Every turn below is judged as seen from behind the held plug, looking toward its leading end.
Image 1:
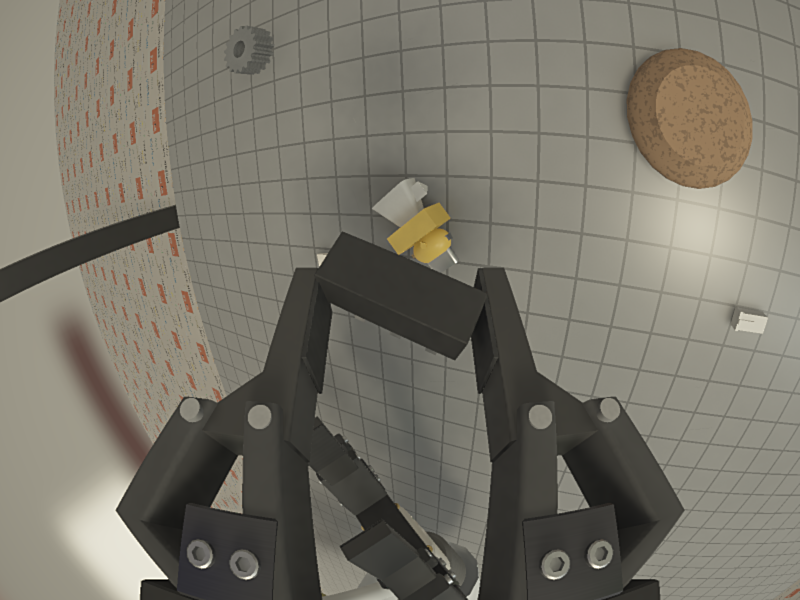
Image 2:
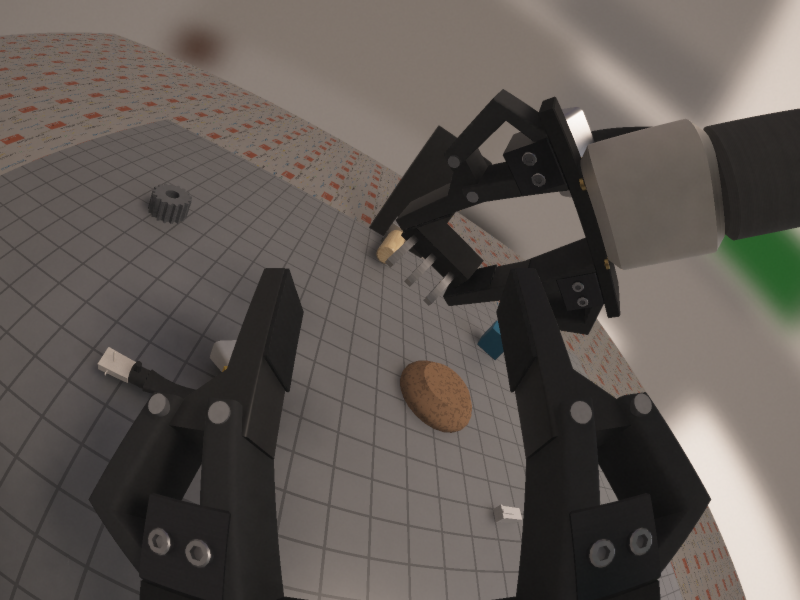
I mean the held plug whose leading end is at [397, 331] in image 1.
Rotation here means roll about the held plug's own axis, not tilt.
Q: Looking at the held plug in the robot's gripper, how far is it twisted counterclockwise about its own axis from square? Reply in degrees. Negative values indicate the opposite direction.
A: -25

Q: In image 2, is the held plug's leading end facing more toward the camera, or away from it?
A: toward

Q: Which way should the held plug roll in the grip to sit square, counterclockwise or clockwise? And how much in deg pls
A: 25 degrees counterclockwise
